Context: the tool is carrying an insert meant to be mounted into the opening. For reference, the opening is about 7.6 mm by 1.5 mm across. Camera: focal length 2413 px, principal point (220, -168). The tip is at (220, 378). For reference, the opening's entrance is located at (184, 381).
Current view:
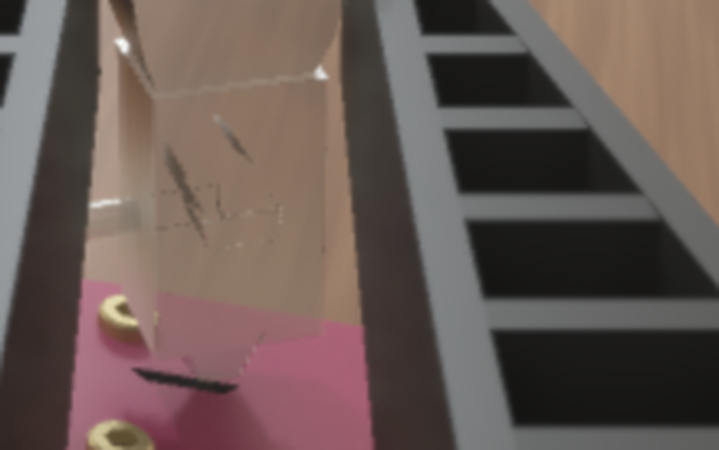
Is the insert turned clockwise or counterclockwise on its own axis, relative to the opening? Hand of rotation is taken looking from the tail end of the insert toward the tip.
Counterclockwise
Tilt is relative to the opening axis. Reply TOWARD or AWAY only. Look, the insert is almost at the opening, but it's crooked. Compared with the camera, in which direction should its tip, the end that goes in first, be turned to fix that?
TOWARD
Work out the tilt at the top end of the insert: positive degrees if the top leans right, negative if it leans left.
-11°
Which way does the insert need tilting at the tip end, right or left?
Left
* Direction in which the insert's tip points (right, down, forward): [0.00, 0.94, 0.34]
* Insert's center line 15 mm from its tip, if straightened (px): (264, 185)
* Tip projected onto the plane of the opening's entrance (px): (219, 383)
